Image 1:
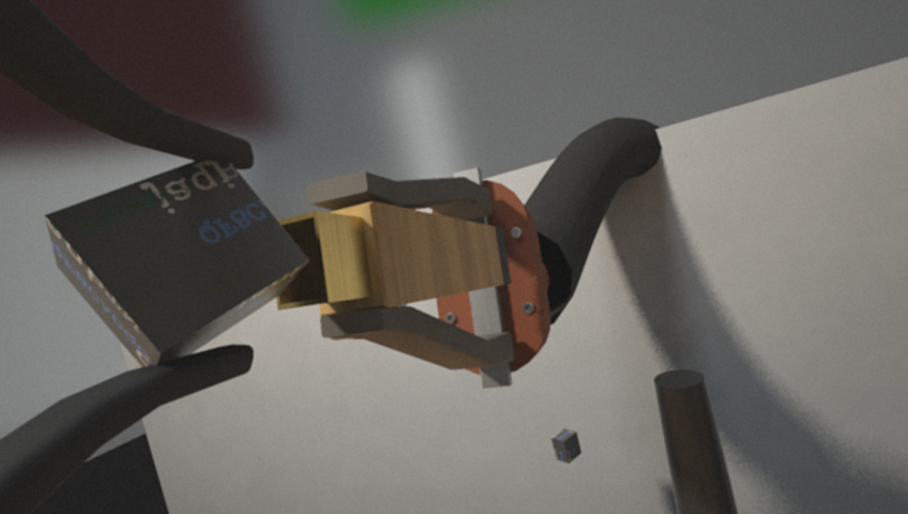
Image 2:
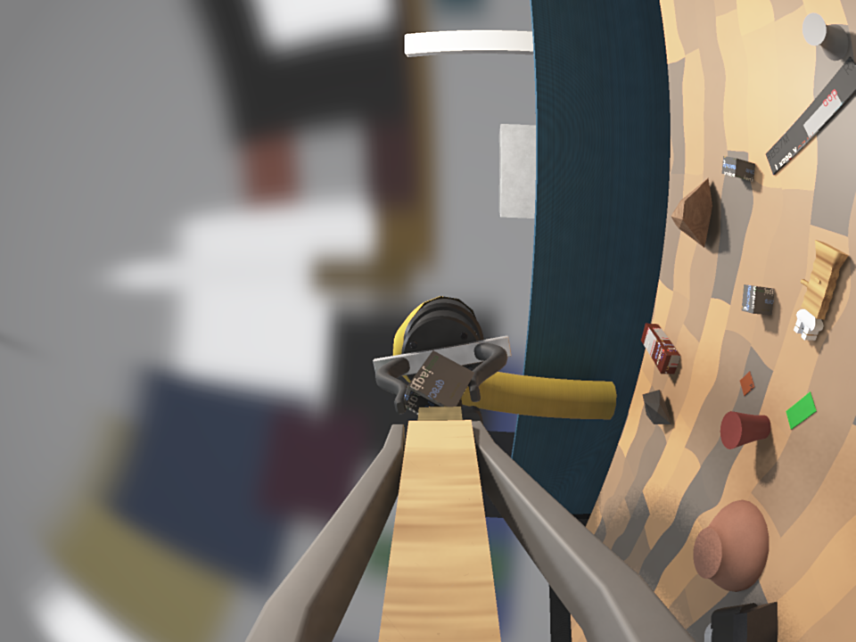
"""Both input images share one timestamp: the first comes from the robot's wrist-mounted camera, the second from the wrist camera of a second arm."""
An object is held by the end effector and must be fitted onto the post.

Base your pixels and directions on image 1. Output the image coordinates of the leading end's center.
x=254, y=228
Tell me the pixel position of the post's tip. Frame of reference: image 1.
x=296, y=261
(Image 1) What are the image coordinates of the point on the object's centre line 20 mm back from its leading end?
x=128, y=293
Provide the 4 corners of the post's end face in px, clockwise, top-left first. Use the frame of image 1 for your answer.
x=266, y=223, x=316, y=210, x=328, y=302, x=277, y=310
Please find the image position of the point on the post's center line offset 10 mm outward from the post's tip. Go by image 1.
x=252, y=262
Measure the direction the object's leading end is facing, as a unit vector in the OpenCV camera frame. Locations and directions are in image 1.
[0.56, -0.48, 0.67]
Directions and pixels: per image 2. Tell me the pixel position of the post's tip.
x=440, y=419
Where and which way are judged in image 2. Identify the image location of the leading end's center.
x=426, y=408
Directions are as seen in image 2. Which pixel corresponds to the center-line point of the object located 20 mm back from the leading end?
x=446, y=376
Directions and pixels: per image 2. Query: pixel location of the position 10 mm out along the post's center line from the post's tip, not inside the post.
x=440, y=407
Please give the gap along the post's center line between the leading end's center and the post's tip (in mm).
7.9 mm
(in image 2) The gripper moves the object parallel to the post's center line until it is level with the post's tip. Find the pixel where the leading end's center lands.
x=425, y=417
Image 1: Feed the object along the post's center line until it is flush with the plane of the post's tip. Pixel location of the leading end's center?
x=288, y=231
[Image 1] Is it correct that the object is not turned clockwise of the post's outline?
Yes
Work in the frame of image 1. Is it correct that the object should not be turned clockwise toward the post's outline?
No
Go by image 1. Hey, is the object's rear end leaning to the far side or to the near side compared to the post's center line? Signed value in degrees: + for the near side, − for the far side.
-16.2
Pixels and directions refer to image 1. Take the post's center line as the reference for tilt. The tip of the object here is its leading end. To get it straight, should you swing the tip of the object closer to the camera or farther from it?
farther
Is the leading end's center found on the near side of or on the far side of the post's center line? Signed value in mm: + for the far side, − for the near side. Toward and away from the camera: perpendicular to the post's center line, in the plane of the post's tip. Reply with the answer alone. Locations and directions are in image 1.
2.0
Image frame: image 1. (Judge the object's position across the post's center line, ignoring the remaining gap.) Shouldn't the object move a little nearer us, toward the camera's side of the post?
Yes
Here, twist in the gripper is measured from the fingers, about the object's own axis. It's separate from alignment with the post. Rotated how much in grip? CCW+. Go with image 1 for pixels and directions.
+26.4°
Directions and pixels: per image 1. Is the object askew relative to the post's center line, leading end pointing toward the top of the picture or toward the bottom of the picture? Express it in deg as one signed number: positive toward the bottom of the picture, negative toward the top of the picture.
-29.4
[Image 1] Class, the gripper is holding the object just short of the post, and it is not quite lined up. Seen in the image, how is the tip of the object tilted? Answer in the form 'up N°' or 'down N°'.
up 29.4°
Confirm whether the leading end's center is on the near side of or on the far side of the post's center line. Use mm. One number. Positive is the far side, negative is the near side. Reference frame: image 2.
-0.6
